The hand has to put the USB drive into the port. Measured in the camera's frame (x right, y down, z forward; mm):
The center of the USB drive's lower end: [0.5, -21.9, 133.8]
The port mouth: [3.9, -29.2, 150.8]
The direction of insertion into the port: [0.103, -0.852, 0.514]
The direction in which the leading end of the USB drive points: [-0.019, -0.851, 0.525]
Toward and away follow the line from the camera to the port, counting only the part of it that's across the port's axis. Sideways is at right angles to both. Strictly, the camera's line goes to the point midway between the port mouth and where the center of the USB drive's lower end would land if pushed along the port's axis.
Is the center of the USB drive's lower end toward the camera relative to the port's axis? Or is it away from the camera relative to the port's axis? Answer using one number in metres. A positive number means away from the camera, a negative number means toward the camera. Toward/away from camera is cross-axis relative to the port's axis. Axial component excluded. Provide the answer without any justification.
-0.011

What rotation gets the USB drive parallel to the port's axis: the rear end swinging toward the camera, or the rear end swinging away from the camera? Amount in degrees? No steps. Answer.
1 degree away

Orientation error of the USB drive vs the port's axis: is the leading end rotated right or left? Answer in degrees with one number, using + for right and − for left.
-7

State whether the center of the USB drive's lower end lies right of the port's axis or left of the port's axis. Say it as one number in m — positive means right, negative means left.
-0.003
